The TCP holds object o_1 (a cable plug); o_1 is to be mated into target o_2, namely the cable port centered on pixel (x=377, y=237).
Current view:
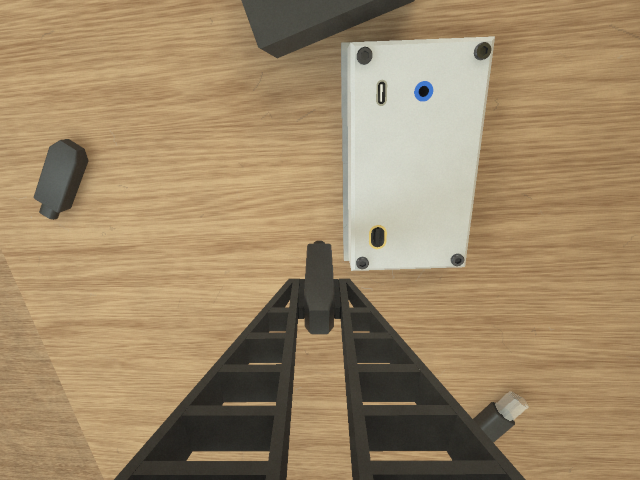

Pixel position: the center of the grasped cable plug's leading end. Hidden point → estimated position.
(319, 249)
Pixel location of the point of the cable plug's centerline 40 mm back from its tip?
(319, 304)
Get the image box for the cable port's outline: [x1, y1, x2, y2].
[370, 227, 384, 247]
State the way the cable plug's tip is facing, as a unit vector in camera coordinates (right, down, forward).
[0.00, -0.47, 0.89]
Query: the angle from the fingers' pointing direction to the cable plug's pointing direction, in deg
0.0°
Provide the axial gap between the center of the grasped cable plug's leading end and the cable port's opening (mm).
13.5 mm
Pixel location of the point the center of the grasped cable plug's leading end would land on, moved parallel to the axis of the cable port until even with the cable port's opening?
(319, 239)
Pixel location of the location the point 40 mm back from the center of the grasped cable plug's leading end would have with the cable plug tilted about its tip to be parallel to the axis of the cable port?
(319, 293)
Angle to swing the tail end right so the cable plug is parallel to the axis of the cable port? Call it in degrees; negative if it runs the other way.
1.4
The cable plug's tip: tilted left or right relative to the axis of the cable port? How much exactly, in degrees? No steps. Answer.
Right, 1.4°
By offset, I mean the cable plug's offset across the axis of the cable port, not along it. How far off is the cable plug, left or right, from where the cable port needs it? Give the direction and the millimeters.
28.6 mm left
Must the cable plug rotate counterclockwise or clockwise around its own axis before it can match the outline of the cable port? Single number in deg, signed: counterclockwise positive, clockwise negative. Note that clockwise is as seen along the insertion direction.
2.0
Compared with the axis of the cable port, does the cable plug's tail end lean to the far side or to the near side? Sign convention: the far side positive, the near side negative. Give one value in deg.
6.3
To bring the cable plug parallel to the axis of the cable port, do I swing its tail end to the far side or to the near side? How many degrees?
Near side, 6.3°
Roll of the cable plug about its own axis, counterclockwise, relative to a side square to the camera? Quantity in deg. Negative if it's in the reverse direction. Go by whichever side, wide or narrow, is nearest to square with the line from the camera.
0.0
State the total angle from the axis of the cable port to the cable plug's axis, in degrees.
6.4°
